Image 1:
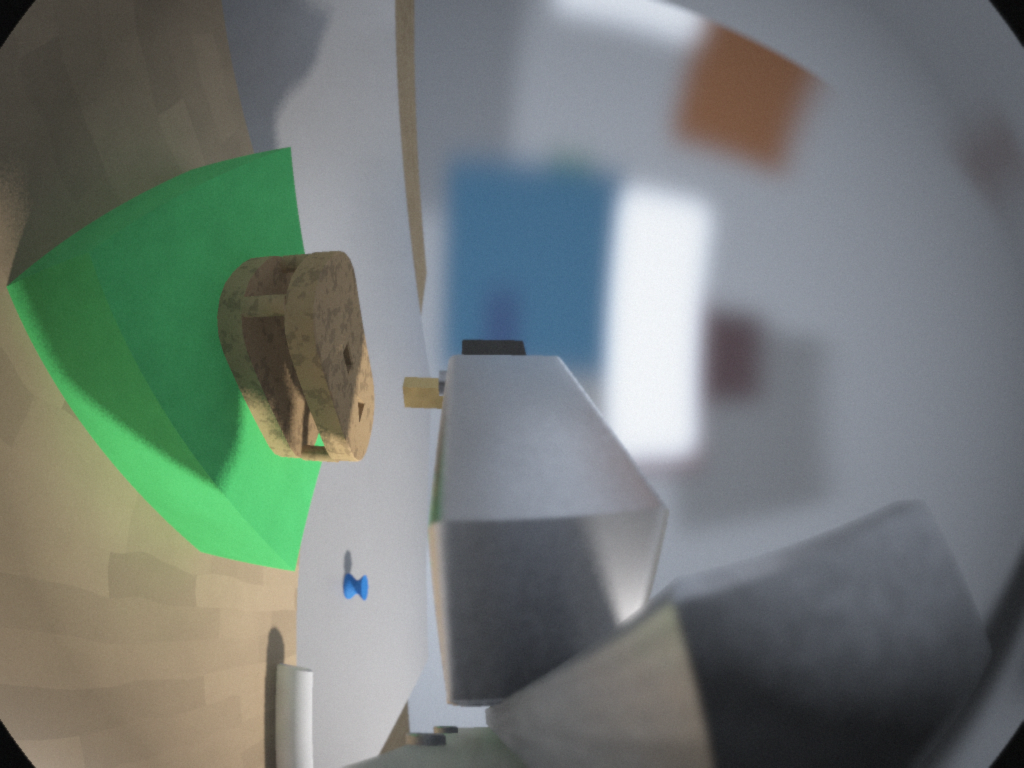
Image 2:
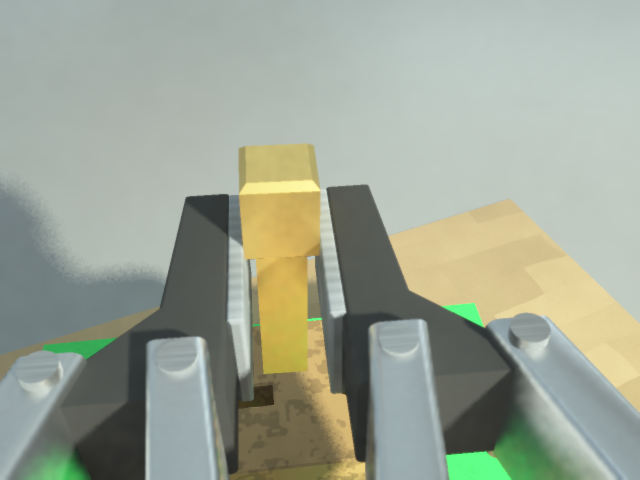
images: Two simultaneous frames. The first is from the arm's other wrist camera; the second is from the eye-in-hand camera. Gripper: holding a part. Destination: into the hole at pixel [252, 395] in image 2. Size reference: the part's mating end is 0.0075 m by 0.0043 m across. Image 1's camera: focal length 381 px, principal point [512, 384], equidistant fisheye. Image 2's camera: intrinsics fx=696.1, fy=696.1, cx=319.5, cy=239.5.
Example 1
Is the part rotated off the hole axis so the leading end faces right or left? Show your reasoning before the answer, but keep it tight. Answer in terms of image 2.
Leading end at [284, 362]
30 mm back along its center line: [280, 232]
If it were straight, that would be at [274, 232]
The difference has a component of 5.6 px right
At about 6.9 px/mm, that's 5.6 / 6.9 = 0.8 mm
Its back end leans asin(0.8 / 30) = 2° that way, so its leading end points left
Answer: left
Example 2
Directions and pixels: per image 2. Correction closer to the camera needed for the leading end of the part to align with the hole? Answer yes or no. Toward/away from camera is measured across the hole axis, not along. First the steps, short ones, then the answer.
Image 2: leading end at [284, 362], hole at [252, 395]
Image 1: leading end at [404, 392], hole at [348, 359]
Let g be the gap along the axis, d the offset away from image 2's camera, and s the offset to the right in image 2
s ≈ 6.5 mm
In image 2 it looks 4.7 mm out along the axis: 0.59 g + 0.81 d - 0.03 s = 4.7
In image 1 it looks 15.6 mm out along the axis: 0.95 g + 0.24 d + 0.2 s = 15.6
Solving: g = 16.6 mm, d = -6.0 mm
Answer: no
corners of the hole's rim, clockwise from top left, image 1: [348, 342], [353, 365], [349, 375], [343, 353]
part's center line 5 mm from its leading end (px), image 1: [422, 392]
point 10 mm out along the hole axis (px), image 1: [382, 359]
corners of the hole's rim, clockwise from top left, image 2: [231, 387], [272, 383], [274, 403], [232, 408]
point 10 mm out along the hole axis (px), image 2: [248, 363]
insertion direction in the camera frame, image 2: [0.02, 0.75, 0.67]
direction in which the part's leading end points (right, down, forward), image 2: [-0.01, 0.75, 0.66]
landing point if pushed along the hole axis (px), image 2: [289, 417]
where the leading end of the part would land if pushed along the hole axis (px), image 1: [348, 391]
